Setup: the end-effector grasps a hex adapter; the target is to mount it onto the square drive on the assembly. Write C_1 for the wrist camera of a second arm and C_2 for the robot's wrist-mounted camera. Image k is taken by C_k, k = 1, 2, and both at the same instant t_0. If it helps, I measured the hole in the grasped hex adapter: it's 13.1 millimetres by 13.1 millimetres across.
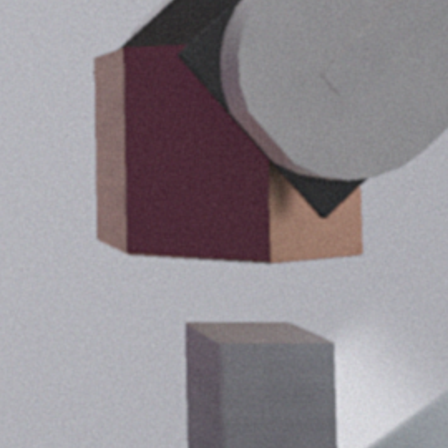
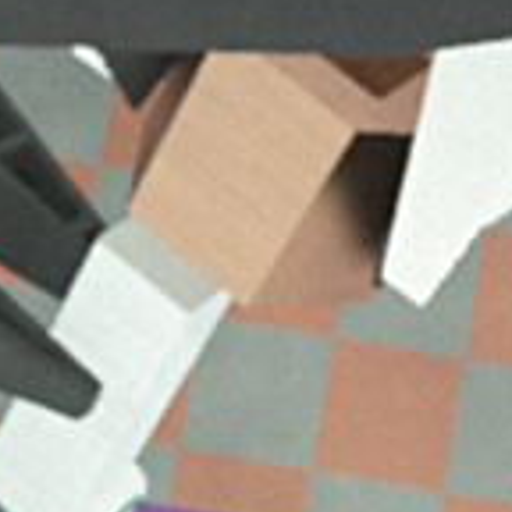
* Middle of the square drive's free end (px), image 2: (175, 253)
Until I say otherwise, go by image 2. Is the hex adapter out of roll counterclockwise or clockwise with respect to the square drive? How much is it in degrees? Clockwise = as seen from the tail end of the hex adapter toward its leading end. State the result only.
0 degrees
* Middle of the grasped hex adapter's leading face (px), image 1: (221, 248)
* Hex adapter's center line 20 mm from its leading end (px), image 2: (339, 65)
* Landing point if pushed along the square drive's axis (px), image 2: (218, 271)
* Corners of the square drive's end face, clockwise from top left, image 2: (95, 239), (163, 196), (251, 267), (189, 316)
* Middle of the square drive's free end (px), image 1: (256, 332)
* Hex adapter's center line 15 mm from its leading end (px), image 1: (218, 121)
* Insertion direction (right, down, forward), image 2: [-0.47, 0.72, 0.52]
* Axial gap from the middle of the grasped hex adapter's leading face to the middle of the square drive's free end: 8.9 mm
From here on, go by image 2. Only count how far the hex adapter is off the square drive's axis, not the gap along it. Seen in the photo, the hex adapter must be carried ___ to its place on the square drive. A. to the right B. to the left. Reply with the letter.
B
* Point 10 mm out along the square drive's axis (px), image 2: (213, 186)
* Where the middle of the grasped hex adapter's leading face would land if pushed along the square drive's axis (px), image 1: (223, 324)
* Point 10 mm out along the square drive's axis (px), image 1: (253, 242)
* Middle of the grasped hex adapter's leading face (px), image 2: (253, 213)
